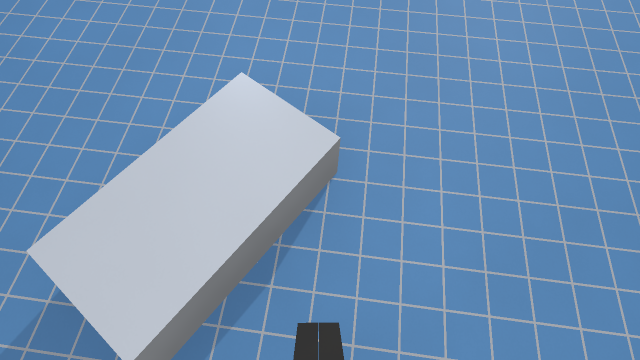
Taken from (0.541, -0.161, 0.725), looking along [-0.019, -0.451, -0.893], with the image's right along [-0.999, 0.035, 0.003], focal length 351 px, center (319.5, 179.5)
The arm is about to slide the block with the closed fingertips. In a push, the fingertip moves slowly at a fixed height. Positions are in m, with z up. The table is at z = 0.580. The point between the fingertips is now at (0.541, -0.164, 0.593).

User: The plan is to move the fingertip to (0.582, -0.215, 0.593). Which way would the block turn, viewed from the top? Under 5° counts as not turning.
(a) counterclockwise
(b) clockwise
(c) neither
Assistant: c

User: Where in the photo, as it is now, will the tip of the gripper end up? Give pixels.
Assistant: (213, 211)

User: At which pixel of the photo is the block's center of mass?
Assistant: (207, 205)

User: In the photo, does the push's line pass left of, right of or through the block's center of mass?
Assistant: Through it

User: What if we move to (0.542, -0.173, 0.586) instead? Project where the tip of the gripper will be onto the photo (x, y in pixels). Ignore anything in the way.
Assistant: (314, 320)
